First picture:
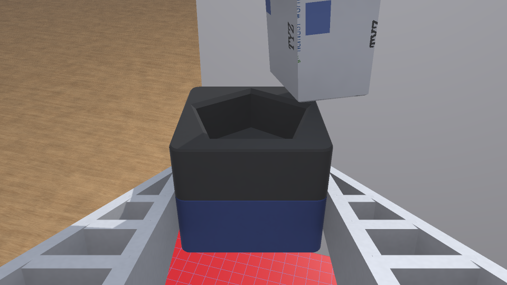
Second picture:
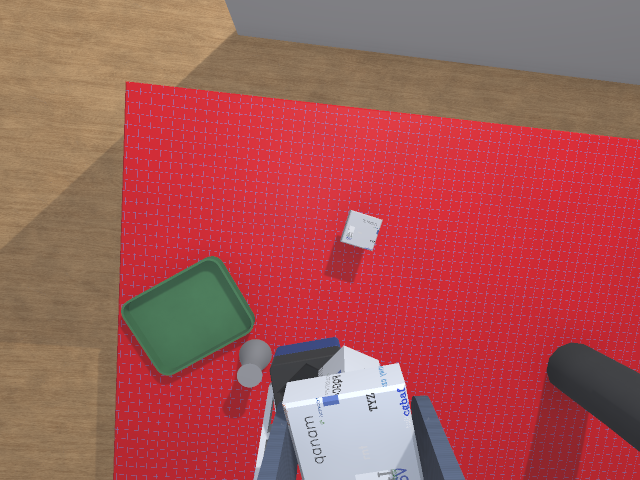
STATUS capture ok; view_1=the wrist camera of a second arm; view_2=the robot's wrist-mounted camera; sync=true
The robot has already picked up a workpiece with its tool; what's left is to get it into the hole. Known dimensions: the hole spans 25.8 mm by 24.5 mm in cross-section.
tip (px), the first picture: [323, 76]
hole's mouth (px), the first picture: [251, 112]
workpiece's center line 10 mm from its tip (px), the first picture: [324, 37]
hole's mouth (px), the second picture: [311, 398]
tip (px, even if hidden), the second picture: [350, 373]
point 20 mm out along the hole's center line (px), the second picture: [311, 422]
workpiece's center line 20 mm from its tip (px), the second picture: [352, 405]
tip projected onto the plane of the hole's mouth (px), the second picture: [348, 368]
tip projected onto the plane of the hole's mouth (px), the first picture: [321, 96]
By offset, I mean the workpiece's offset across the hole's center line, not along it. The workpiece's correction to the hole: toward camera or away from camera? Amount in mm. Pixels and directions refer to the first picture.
Toward camera, 11 mm.
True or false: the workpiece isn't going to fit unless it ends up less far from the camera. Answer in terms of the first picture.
True
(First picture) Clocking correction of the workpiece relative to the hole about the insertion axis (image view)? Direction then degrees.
CW 3 deg
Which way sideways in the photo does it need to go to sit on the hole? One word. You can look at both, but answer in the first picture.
left
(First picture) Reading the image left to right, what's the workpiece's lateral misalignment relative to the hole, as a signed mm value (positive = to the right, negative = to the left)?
+16 mm
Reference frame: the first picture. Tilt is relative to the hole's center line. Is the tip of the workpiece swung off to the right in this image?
Yes.
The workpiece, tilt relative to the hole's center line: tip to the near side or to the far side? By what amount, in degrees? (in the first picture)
11° to the far side
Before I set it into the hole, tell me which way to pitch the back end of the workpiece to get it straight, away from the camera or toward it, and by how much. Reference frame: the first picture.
Away from the camera by 11°
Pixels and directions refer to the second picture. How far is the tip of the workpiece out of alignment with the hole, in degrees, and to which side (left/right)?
5 degrees, right
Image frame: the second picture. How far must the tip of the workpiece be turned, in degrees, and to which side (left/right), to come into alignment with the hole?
5 degrees, left
